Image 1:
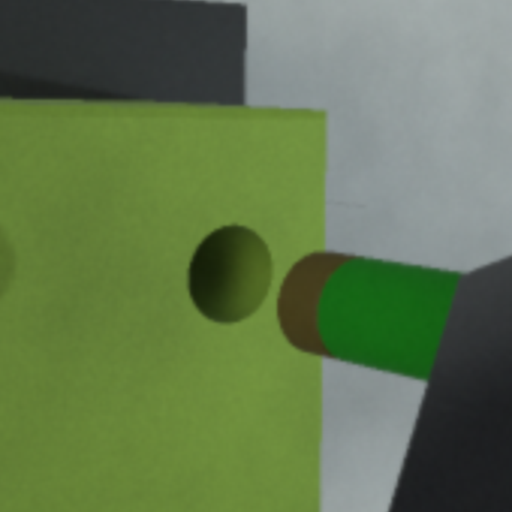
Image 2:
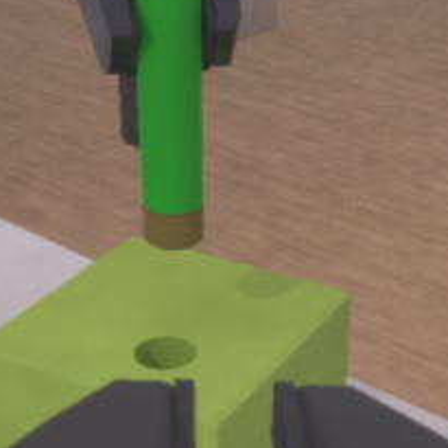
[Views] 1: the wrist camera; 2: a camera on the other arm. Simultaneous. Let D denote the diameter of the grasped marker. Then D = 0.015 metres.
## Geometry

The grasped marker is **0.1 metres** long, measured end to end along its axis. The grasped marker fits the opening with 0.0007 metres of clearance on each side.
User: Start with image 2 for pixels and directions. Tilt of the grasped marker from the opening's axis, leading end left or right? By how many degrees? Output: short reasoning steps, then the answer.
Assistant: Leading end at (174, 238)
50 mm back along its center line: (168, 40)
If it were straight, that would be at (168, 40)
The difference has a component of 0.0 px left
At about 4.41 px/mm, that's 0.0 / 4.41 = 0.0 mm
Its rear end leans asin(0.0 / 50) = 0° that way
=> 0°
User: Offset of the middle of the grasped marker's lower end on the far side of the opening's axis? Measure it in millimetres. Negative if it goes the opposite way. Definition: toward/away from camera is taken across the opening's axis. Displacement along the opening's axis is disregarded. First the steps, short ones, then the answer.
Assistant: Image 2: leading end at (174, 238), opening at (165, 352)
Image 1: leading end at (315, 301), opening at (231, 274)
Let g be the gap along the axis, d the offset away from image 2's camera, and s the offset to the right in image 2
s ≈ 3.1 mm
In image 2 it looks 28.0 mm out along the axis: 0.86 g + 0.52 d = 28.0
In image 1 it looks 12.4 mm out along the axis: 0.58 g - 0.56 d - 0.59 s = 12.4
Solving: g = 29.5 mm, d = 5.1 mm
=> 5.1
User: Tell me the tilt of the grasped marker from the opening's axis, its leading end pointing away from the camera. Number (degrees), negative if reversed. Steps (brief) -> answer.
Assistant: If it were straight, the grasped marker would be seen about 64° from end-on
It's seen about 64° from end-on
Its rear end leans 64 - 64 = 0°
=> 0
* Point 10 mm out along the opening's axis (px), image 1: (268, 281)
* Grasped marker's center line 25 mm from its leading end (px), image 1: (432, 324)
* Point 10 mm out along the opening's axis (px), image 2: (164, 318)
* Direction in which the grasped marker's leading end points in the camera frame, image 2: [-0.02, 0.87, 0.50]
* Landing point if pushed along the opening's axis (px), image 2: (177, 342)
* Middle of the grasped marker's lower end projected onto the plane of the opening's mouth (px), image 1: (199, 278)
